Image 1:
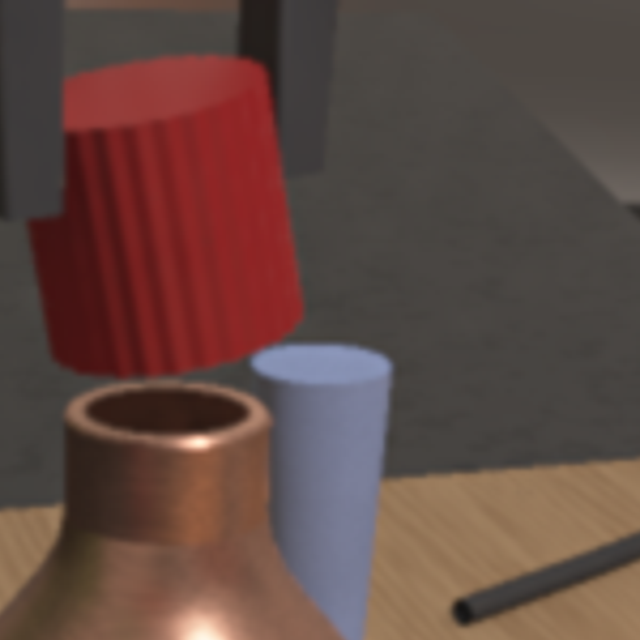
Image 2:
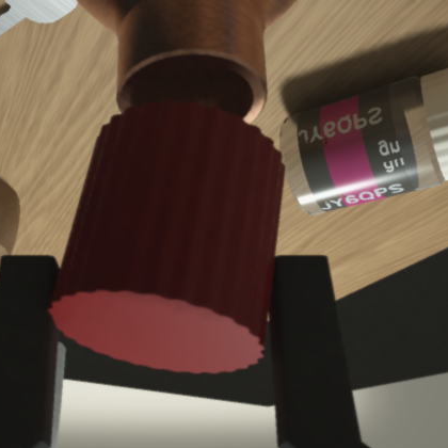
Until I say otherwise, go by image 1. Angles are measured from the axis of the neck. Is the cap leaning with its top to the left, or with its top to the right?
Top to the left
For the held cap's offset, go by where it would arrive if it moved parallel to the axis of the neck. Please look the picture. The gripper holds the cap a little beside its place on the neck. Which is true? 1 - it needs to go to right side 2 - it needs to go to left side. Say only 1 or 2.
2
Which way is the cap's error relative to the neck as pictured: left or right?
Right
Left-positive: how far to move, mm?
1 mm
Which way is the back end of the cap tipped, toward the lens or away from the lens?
Toward the lens
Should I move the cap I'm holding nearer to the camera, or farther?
I should move it farther.
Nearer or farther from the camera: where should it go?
farther
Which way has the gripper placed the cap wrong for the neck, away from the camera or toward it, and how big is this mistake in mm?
Toward the camera, 2 mm.
